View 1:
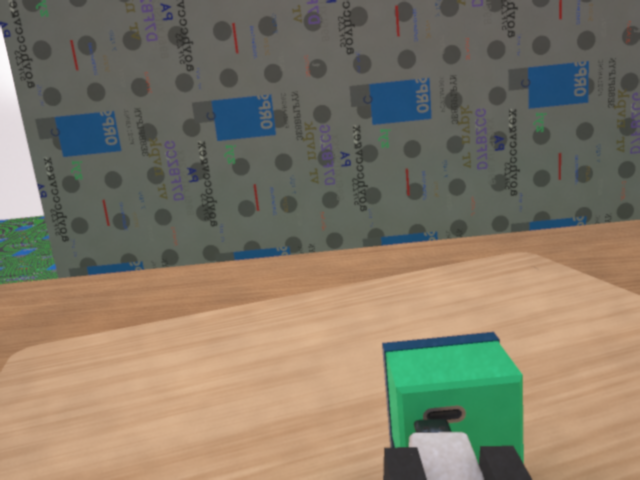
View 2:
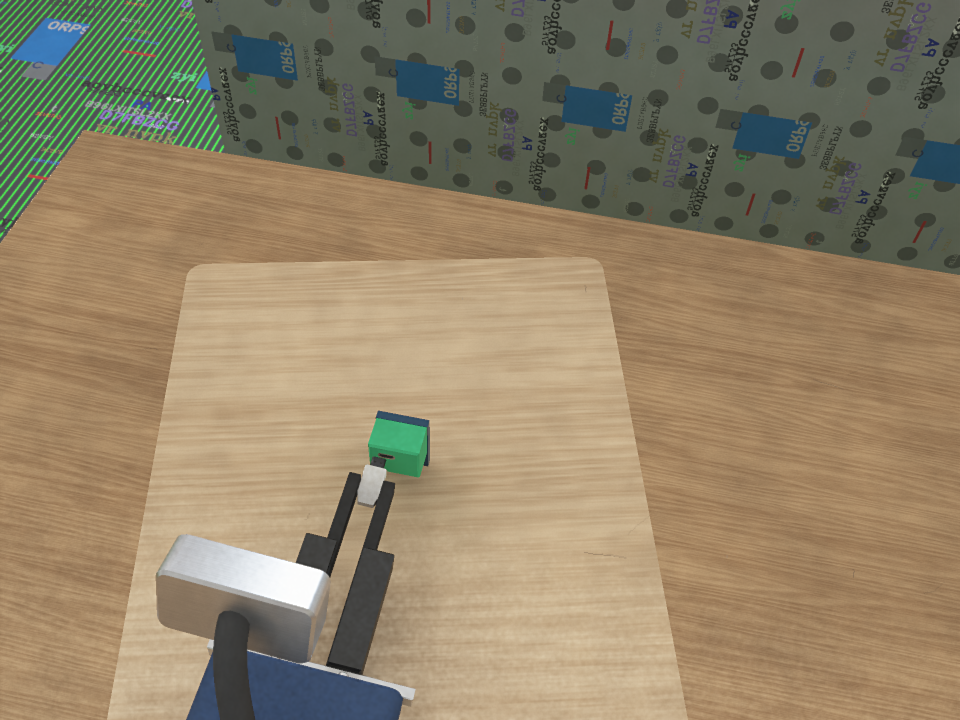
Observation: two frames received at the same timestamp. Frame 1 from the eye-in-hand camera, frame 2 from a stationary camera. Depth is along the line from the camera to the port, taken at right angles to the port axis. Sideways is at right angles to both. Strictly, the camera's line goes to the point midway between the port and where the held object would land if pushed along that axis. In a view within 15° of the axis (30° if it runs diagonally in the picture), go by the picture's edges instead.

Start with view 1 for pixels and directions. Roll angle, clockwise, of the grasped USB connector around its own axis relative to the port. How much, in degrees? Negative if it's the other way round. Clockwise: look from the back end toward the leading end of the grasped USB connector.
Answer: +6
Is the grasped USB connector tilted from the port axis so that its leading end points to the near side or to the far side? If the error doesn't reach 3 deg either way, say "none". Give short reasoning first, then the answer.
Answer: Leading end at (430,423)
10 mm back along its center line: (440,452)
If it were straight, that would be at (440,449)
The difference has a component of 3.4 px to the far side
At about 3.95 px/mm, that's 3.4 / 3.95 = 0.9 mm
Its back end leans asin(0.9 / 10) = 5° that way, so its leading end points to the near side
Final answer: Near side
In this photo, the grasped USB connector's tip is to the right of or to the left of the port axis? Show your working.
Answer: Leading end at (430,423), port at (444,415)
Gap along the axis ≈ 1.8 mm
Pushed straight in, it lands at (429,418)
Its miss has a component of 15.4 px left
Scale that way ≈ 4.19 px/mm
Offset = 15.4 / 4.19 = 3.7 mm
Final answer: Left
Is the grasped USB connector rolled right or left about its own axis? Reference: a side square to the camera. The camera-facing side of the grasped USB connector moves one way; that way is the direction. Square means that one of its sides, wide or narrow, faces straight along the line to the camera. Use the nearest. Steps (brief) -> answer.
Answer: Across its leading end, its midline runs from (413,423) to (448,422)
Square to the camera, that would run from (414,427) to (447,418)
So it's rolled about 18° right
Final answer: Right
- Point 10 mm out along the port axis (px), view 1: (454,440)
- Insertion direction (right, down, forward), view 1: [-0.02, -0.25, 0.97]
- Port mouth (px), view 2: (386,456)
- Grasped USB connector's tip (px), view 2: (379,458)
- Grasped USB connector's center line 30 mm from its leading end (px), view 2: (365,504)
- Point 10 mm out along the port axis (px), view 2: (381,470)
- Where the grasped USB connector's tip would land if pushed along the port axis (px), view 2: (380,455)
